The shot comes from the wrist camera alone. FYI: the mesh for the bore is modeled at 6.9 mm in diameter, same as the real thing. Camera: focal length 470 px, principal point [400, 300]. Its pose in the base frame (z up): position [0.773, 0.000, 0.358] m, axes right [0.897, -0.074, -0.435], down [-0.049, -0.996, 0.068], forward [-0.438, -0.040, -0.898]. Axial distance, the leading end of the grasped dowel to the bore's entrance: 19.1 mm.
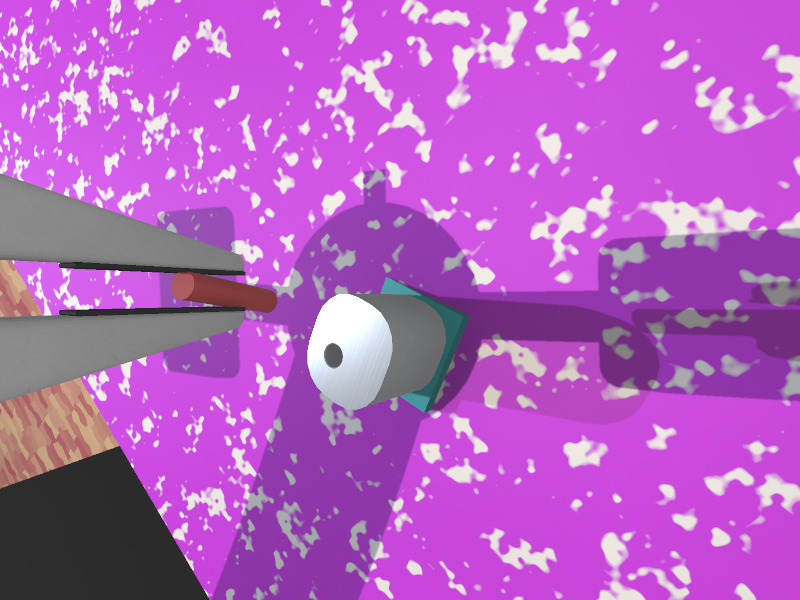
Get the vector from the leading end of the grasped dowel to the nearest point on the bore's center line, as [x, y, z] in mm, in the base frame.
[5.7, -16.6, 1.9]

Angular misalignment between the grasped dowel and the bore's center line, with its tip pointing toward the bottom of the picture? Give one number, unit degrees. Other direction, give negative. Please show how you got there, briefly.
Tip at [267, 301]
20 mm back along its center line: [214, 291]
If it were straight, that would be at [200, 301]
The difference has a component of 8.8 px toward the top of the picture
At about 4.26 px/mm, that's 8.8 / 4.26 = 2.1 mm
Its tail end leans asin(2.1 / 20) = 6° that way, so its tip points toward the bottom of the picture
Final answer: 6

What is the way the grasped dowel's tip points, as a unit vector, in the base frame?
[-0.10, -0.18, -0.98]

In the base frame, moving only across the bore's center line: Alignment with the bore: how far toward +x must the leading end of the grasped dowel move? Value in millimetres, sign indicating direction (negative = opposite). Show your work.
Move toward the bottom of the picture ≈ 16.9 mm, along [0.04, -1.00, 0.08]
Move further from the camera ≈ -5.0 mm, along [-0.99, -0.05, -0.13]
x: 16.9 × 0.04 + -5.0 × -0.99 = 5.6 mm
Final answer: 5.6

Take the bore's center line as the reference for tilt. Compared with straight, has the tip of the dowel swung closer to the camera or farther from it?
farther

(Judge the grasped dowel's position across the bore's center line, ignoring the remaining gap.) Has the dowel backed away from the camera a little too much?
Yes

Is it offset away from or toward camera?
Away
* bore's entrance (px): [333, 355]
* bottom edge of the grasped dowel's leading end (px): [267, 312]
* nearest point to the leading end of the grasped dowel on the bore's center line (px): [284, 363]
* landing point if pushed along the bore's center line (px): [316, 300]
